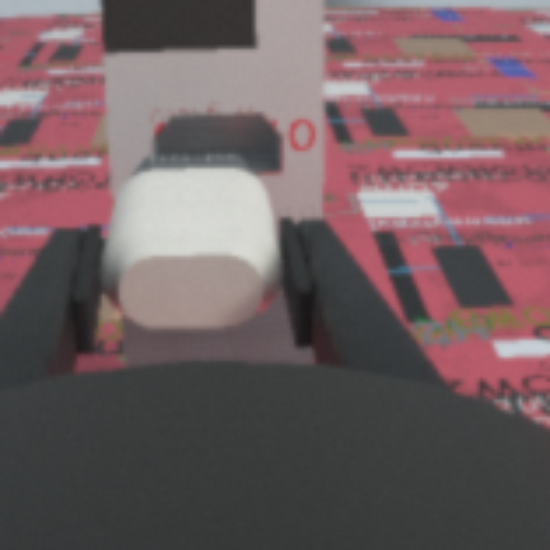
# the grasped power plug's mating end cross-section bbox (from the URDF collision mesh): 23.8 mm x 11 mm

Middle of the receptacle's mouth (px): x=218, y=145
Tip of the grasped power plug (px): x=192, y=184
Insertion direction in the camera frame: [-0.04, -0.37, 0.93]
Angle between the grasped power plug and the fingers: 3°
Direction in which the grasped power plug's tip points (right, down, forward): [-0.02, -0.33, 0.94]
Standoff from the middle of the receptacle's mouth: 11.5 mm
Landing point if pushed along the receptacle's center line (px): x=191, y=164

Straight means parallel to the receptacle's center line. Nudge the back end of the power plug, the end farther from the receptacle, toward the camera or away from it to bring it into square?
Away from it

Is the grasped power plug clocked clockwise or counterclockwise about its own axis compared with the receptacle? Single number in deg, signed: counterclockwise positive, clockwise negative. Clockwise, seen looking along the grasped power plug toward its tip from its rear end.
0

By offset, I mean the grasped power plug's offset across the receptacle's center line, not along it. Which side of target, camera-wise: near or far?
Far.

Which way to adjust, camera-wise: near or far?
Near.
